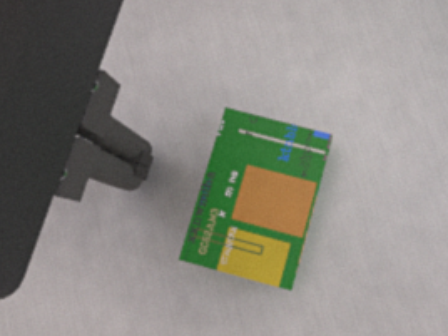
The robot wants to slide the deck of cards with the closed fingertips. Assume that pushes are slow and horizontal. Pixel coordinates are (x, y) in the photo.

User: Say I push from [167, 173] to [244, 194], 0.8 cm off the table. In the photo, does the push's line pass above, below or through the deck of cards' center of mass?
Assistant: Through it

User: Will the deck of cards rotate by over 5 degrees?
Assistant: No
